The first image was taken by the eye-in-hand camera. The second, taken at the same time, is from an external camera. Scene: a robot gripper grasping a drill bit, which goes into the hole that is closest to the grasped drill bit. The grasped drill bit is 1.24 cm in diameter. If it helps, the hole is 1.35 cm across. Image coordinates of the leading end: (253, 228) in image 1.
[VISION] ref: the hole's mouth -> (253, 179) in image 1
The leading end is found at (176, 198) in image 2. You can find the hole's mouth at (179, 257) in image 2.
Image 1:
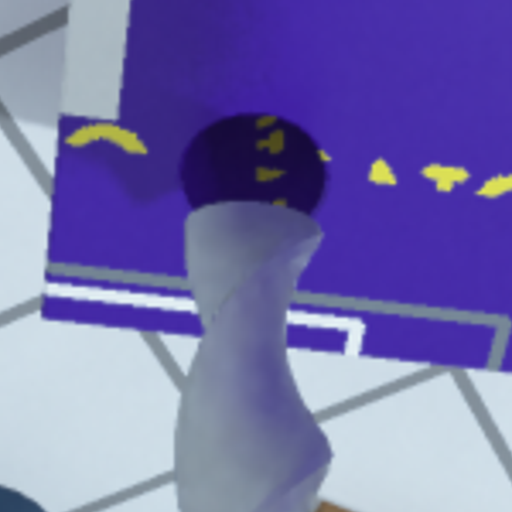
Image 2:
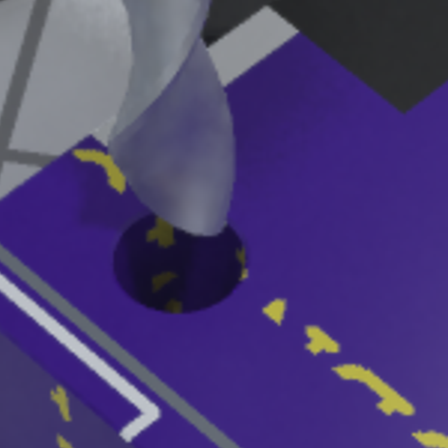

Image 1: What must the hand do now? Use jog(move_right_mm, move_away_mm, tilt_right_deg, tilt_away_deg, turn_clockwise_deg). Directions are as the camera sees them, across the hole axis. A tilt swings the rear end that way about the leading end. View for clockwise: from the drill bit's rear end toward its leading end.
jog(0.0, 0.4, 0, 0, 0)
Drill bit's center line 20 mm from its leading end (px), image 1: (253, 360)
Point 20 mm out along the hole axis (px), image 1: (253, 303)
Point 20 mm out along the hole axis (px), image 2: (166, 129)
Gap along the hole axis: 9 mm
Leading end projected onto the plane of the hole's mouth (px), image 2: (181, 254)
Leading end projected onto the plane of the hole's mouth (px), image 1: (253, 175)
